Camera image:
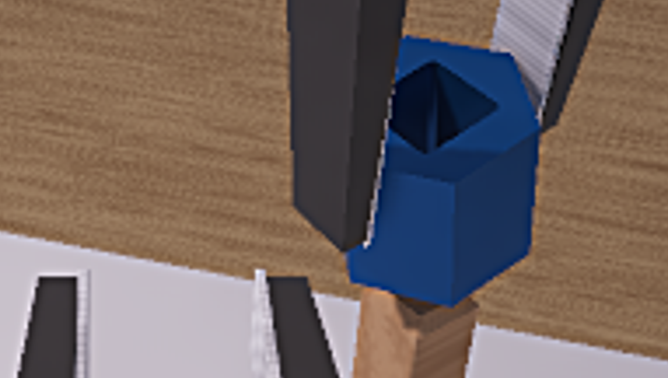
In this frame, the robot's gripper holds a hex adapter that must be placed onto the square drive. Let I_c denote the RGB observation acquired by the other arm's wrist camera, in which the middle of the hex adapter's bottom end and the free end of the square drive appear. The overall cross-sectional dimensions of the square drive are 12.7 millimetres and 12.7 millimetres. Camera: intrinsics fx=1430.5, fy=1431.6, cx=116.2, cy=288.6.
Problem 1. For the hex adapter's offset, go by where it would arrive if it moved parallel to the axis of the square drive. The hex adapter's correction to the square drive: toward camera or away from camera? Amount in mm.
Toward camera, 1.7 mm.
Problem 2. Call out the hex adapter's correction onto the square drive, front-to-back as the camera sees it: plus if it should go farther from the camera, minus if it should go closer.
-1.7 mm
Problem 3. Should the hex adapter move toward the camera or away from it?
toward
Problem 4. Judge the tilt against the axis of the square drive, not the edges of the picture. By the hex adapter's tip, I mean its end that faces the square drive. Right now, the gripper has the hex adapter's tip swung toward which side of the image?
Right
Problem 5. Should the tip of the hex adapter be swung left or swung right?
It should be swung left.
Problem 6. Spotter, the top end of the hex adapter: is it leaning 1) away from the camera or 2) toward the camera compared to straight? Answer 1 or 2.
2
